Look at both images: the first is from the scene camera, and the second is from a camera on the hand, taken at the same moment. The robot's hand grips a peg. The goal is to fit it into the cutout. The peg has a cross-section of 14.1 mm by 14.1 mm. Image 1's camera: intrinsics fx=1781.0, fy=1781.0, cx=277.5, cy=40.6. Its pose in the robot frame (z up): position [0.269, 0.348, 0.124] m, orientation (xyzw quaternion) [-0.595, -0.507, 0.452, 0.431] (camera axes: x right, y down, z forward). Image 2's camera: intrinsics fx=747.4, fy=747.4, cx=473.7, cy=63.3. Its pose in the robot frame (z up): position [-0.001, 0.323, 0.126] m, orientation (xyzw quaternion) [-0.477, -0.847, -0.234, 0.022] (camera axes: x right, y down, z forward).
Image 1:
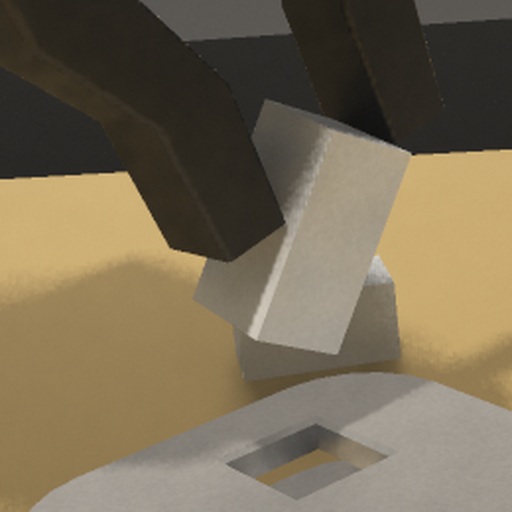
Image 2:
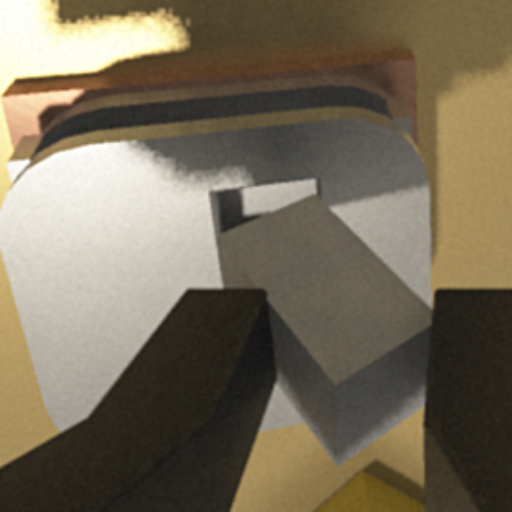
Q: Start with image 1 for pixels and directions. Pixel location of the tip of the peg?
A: (264, 326)
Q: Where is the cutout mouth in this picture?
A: (306, 455)
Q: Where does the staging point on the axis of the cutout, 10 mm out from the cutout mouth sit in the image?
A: (299, 382)
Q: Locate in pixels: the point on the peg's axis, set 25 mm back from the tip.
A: (331, 144)
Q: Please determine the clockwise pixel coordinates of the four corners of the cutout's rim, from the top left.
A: (223, 458), (315, 418), (391, 452), (297, 496)
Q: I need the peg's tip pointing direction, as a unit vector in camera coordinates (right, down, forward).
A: [-0.34, 0.94, 0.04]
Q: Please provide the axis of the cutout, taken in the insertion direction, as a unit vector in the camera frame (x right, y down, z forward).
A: [0.10, 0.97, 0.22]
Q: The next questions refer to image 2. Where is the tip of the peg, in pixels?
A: (270, 253)
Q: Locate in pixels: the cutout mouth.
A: (270, 229)
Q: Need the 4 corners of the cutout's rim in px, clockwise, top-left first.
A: (213, 194), (316, 181), (322, 261), (225, 276)
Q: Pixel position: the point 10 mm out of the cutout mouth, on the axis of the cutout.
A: (271, 268)
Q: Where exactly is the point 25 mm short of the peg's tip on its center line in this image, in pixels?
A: (377, 377)
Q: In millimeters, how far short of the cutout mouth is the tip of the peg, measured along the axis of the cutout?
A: 15.7 mm
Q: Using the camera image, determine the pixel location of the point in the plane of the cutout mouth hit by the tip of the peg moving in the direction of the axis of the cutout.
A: (268, 192)
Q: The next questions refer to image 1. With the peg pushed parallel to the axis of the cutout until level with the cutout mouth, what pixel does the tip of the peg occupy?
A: (276, 439)
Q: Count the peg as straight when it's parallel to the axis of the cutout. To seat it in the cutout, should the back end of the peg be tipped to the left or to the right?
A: left
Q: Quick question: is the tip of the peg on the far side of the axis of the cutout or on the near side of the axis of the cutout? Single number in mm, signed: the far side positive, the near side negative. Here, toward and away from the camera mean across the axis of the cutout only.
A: 5.7
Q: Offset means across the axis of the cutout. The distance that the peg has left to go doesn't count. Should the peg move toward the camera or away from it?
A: toward
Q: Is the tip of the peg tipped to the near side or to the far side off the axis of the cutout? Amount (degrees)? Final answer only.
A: near side, 10°
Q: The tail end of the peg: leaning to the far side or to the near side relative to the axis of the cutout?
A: far side
